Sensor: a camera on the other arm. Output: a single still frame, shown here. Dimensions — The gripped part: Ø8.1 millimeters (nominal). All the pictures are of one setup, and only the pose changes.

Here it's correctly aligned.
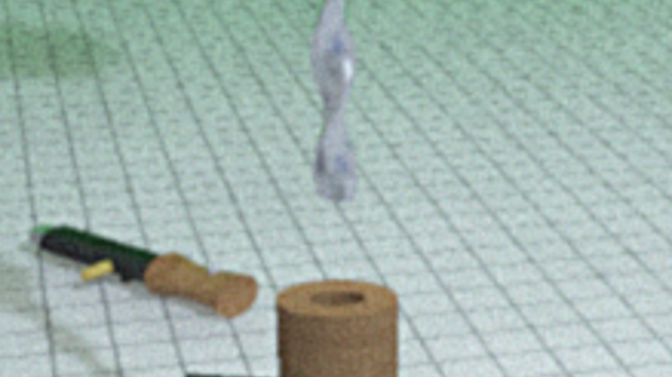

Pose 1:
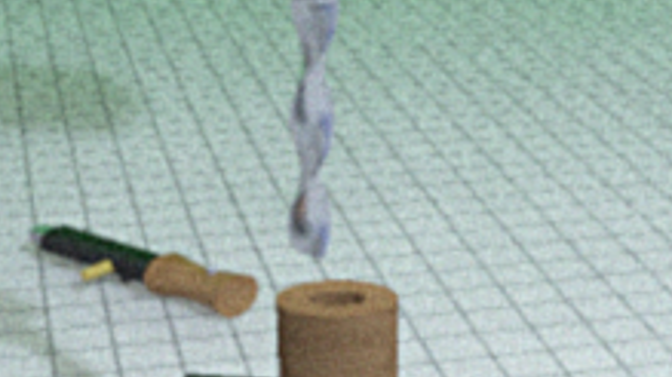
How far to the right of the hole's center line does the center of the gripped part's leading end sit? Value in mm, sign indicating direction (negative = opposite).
-5.0

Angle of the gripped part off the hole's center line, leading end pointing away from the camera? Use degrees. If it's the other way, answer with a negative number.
10

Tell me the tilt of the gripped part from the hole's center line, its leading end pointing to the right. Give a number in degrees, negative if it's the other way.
-3

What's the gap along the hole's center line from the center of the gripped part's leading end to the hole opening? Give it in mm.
8.6 mm

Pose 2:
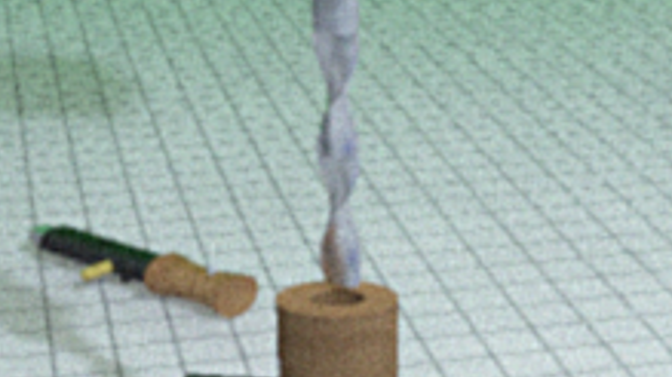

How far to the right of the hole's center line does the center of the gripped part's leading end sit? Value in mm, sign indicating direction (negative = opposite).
0.7

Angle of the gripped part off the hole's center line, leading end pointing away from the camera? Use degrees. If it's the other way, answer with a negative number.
6

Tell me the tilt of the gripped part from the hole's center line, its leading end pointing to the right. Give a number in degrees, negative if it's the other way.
0

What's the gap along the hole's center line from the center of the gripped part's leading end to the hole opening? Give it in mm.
1.6 mm

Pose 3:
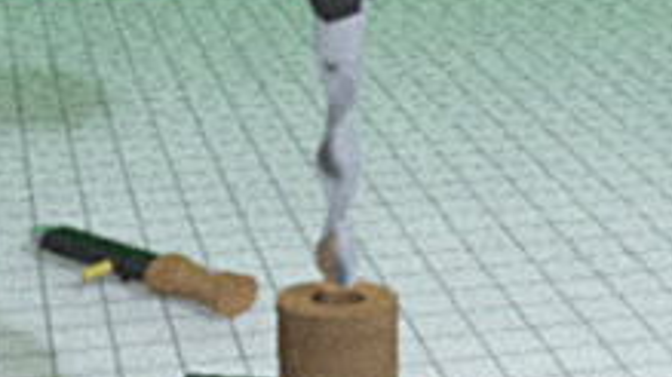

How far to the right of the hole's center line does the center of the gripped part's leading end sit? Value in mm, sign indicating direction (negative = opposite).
-0.2

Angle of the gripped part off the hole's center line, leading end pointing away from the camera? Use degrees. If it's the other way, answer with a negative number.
23

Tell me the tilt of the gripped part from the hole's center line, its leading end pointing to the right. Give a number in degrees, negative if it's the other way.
-2

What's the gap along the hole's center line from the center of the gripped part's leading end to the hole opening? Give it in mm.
5.2 mm

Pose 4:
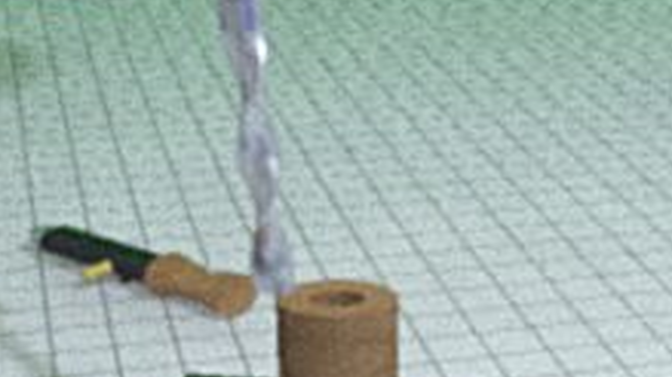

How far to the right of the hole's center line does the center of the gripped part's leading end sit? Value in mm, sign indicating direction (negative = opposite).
-11.2

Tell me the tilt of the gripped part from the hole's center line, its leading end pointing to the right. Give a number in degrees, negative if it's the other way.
5

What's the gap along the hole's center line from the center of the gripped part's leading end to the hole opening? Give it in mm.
0.4 mm

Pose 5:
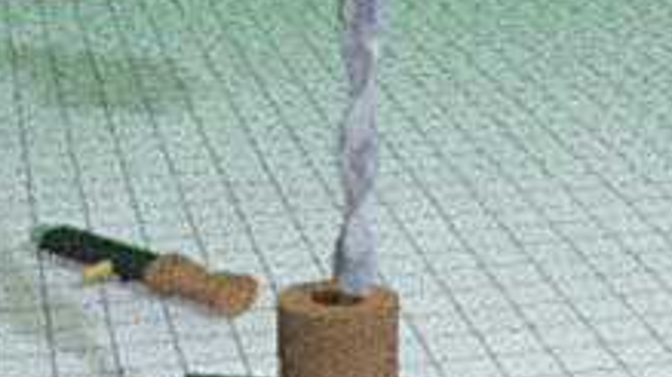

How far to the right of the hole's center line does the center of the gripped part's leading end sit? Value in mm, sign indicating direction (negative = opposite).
2.6

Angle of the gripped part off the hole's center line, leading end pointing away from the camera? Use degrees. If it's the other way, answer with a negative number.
1

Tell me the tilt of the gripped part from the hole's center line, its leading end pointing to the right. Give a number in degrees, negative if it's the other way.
-3

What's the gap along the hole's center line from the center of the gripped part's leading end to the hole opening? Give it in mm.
3.2 mm

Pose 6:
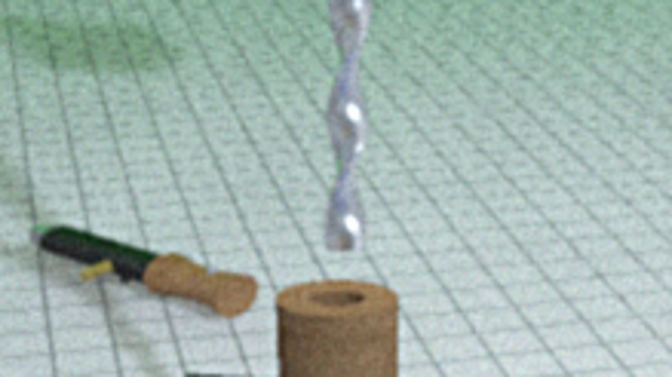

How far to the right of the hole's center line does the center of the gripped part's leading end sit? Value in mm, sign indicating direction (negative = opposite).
1.4

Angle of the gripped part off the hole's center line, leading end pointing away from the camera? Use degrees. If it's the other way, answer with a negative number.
-20

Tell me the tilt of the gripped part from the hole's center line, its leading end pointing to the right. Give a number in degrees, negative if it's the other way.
-2

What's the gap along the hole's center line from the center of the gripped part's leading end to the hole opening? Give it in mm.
5.6 mm

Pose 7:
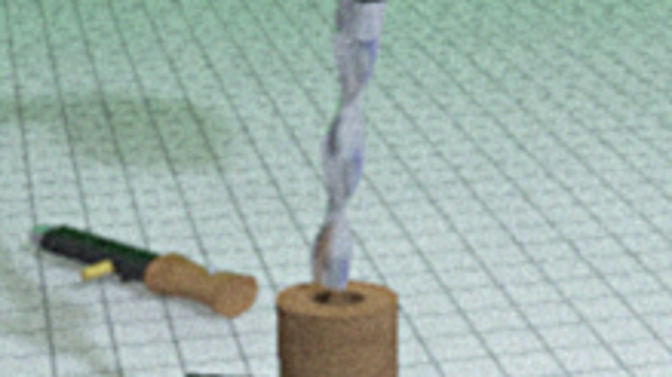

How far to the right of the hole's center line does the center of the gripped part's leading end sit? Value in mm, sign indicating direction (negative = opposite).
-1.6

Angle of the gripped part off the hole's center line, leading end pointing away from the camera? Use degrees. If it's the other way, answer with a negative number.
9

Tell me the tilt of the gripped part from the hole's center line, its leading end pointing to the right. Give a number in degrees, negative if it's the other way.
-7

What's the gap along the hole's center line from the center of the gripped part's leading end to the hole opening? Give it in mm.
2.9 mm
